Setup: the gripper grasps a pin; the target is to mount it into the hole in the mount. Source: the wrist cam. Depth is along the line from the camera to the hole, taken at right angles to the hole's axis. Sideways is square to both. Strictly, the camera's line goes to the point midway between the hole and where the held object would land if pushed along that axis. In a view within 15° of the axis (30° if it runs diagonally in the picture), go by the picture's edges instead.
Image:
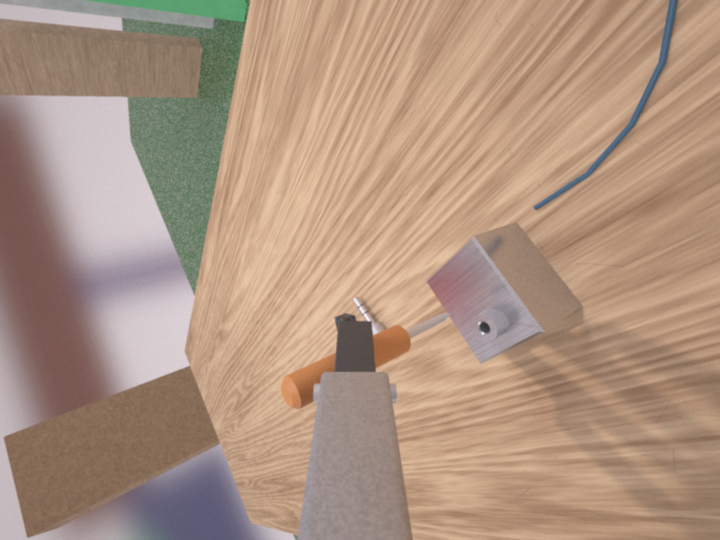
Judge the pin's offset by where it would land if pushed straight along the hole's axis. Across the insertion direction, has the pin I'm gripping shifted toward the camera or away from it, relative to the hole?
It has shifted away from the camera.

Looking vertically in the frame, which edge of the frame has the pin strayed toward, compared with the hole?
The top edge
